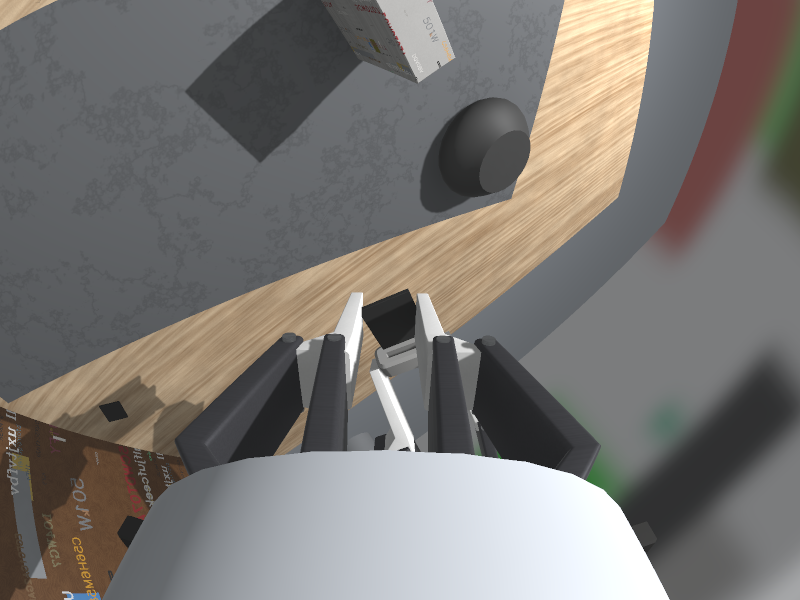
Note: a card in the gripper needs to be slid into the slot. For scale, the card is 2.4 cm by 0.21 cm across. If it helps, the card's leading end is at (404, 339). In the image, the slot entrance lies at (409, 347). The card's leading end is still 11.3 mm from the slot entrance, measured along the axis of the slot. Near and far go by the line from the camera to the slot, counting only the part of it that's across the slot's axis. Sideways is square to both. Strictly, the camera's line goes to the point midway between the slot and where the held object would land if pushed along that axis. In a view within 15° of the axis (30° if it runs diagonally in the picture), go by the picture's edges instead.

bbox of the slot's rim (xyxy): [385, 336, 432, 358]
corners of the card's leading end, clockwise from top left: (382, 346), (426, 329), (427, 332), (383, 350)
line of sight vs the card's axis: 38°
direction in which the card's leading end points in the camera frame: [0.31, 0.62, 0.72]
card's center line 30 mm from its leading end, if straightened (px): (390, 311)
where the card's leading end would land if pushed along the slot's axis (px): (409, 348)
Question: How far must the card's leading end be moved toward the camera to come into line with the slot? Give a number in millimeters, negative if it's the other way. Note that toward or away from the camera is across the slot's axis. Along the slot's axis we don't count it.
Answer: -0.5
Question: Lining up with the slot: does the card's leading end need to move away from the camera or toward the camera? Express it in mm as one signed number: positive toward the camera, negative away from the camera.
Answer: -0.5
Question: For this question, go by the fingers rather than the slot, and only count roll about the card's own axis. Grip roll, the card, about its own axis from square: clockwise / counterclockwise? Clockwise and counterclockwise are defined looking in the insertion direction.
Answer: counterclockwise
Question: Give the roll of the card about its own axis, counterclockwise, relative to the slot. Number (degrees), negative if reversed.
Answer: 0
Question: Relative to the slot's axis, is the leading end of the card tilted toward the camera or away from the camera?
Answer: toward
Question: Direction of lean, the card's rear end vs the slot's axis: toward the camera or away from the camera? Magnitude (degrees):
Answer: away, 11°
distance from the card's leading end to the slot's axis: 0.5 mm
